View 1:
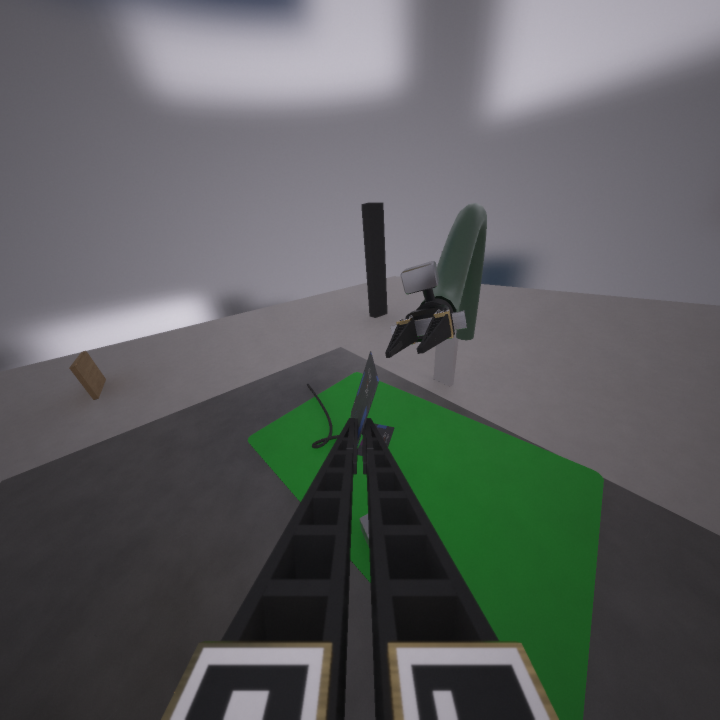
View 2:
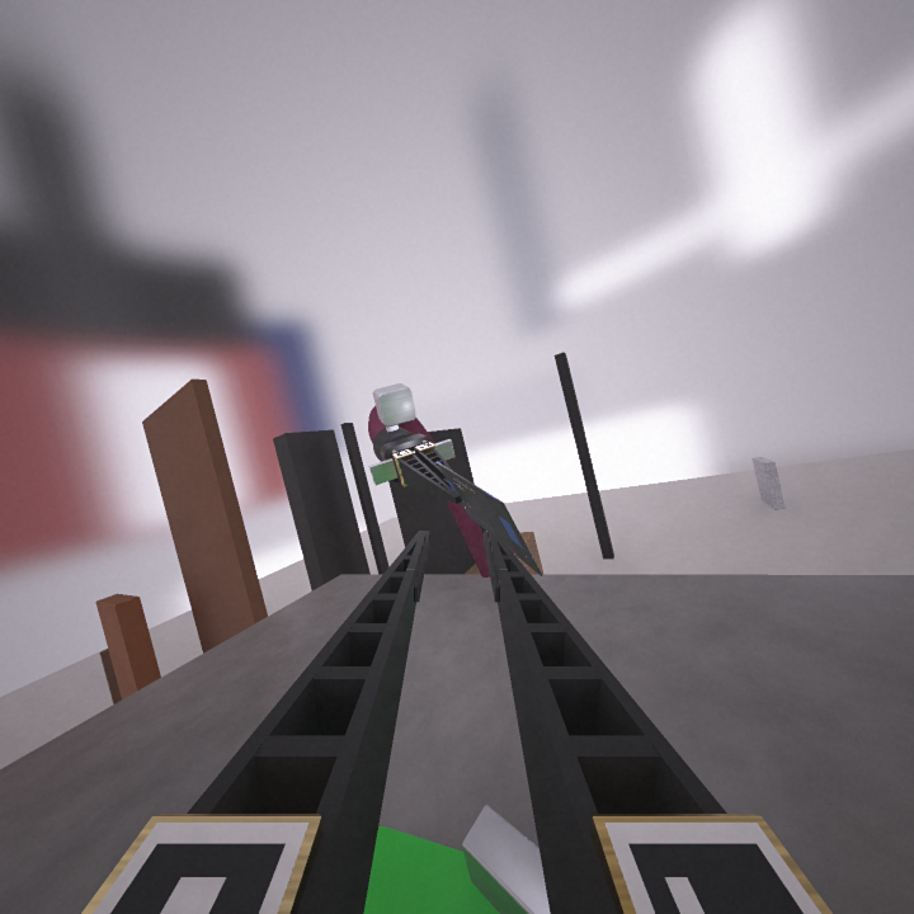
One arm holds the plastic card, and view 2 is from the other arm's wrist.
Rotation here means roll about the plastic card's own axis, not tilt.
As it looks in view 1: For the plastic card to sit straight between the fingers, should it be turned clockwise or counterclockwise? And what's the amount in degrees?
17° counterclockwise
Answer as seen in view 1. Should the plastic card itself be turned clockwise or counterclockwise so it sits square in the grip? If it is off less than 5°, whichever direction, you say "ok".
Counterclockwise
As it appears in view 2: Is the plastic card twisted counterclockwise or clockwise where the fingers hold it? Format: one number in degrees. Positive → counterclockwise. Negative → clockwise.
17
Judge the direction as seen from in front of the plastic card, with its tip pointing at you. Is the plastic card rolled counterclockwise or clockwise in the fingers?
Counterclockwise
